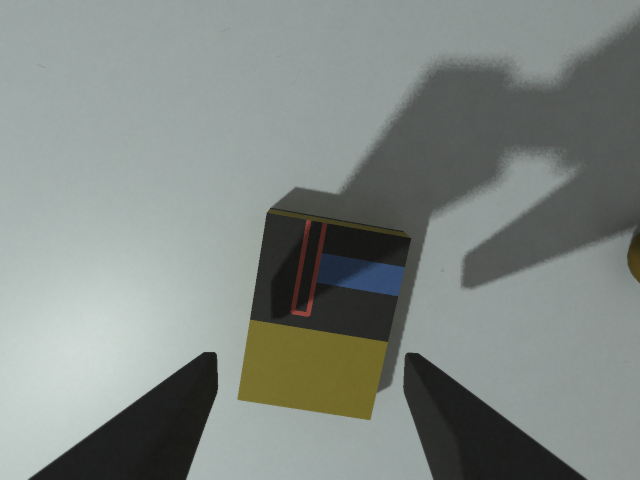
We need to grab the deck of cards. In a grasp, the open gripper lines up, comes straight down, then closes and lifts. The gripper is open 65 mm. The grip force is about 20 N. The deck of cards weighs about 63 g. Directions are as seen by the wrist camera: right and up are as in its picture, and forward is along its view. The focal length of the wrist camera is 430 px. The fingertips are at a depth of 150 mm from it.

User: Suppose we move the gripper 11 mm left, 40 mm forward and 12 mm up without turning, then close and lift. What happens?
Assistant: A finger hits the deck of cards on the way in.
